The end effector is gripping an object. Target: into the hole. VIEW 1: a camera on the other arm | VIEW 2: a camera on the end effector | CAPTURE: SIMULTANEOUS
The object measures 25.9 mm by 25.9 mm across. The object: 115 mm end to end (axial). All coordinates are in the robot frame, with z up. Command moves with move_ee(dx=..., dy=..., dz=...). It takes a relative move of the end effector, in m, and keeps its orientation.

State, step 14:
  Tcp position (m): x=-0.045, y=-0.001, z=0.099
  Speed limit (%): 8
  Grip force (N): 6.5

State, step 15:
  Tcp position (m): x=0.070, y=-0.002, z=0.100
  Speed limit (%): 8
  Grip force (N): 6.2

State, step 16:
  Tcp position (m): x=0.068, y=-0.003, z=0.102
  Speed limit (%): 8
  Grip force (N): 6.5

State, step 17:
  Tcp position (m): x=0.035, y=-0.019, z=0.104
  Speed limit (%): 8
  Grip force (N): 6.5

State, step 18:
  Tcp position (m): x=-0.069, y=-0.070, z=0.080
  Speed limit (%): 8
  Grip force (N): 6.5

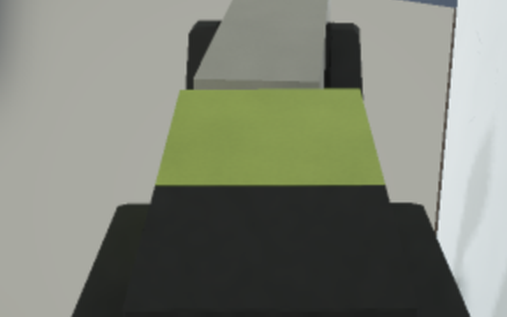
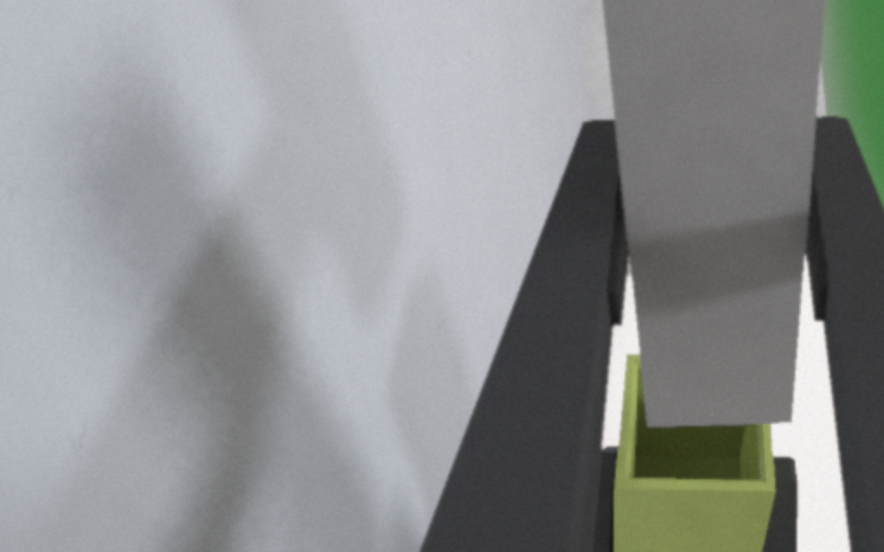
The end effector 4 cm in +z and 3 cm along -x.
move_ee(dx=-0.030, dy=0.000, dz=0.040)
